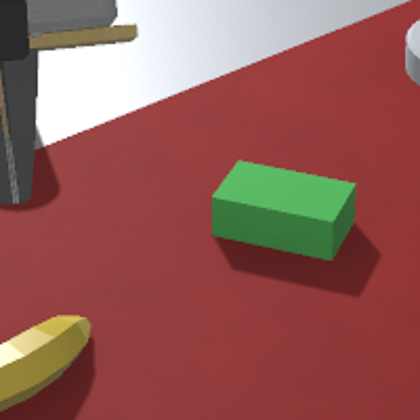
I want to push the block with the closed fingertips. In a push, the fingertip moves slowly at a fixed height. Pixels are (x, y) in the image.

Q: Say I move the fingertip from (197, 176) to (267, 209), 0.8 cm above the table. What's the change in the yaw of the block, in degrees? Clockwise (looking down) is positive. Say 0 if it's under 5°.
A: 0
